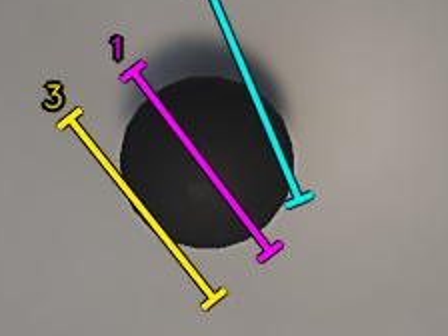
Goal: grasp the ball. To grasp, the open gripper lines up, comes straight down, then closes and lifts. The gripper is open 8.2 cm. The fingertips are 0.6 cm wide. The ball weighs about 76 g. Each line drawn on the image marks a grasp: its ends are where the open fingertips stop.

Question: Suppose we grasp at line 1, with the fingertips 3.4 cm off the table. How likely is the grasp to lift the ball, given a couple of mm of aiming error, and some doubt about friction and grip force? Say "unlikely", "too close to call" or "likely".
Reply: likely
